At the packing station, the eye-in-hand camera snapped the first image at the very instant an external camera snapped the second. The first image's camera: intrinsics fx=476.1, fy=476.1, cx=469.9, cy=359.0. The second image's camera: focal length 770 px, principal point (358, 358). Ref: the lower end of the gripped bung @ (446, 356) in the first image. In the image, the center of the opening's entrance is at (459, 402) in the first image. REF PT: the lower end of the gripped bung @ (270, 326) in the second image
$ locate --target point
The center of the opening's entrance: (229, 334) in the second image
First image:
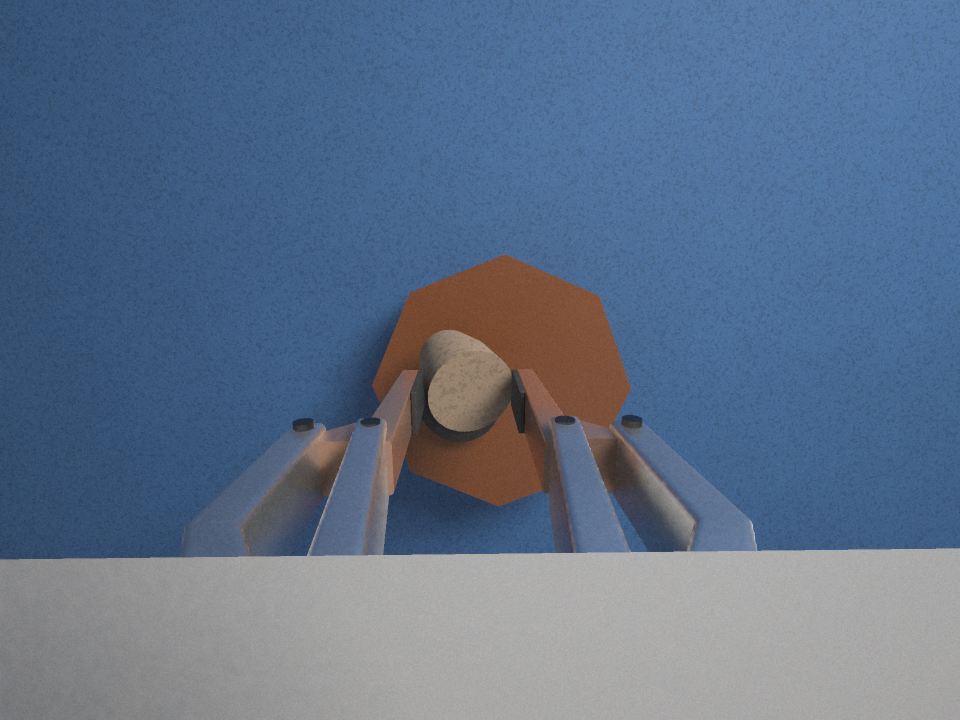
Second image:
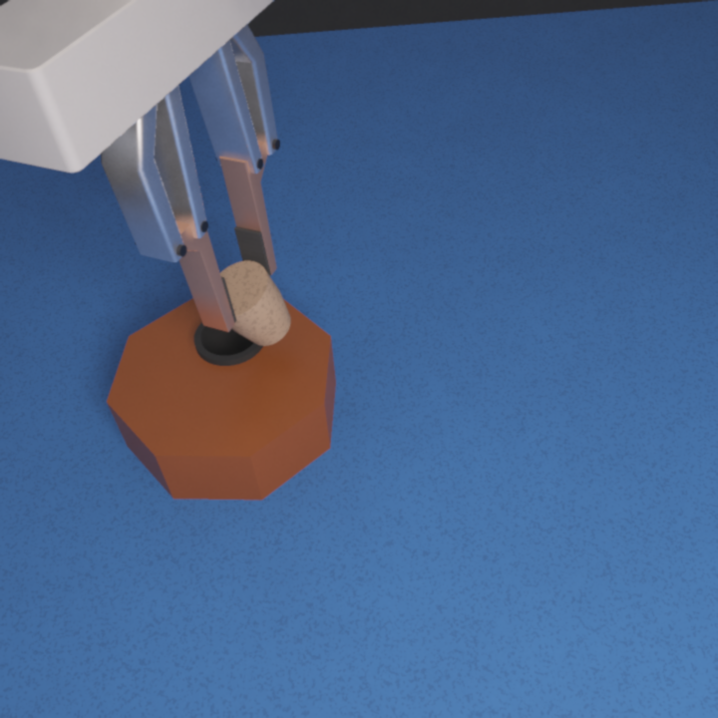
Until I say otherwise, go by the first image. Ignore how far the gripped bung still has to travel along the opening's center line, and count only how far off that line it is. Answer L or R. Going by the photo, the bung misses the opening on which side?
L

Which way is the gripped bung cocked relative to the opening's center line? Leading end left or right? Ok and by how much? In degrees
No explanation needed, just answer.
Left, 17°

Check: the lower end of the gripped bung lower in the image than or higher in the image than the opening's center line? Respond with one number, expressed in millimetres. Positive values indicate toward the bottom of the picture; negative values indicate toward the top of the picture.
-21.8

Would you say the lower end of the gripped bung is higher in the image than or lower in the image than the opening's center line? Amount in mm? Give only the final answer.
Higher, 21.8 mm

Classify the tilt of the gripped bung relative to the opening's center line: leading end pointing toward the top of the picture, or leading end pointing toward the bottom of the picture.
Up

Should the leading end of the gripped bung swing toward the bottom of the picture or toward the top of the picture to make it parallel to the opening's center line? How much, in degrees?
Down, 12°
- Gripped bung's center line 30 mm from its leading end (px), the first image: (469, 389)
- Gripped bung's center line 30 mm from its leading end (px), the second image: (240, 291)
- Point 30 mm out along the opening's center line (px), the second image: (218, 289)
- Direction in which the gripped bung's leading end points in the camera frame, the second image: [0.35, 0.48, 0.80]
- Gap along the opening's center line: 9.4 mm
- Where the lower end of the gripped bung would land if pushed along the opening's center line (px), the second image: (272, 339)
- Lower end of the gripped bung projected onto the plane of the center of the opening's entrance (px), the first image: (447, 351)

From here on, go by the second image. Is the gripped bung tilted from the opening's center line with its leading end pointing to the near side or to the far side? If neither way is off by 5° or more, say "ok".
Far side

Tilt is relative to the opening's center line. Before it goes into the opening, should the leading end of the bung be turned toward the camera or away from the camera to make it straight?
toward
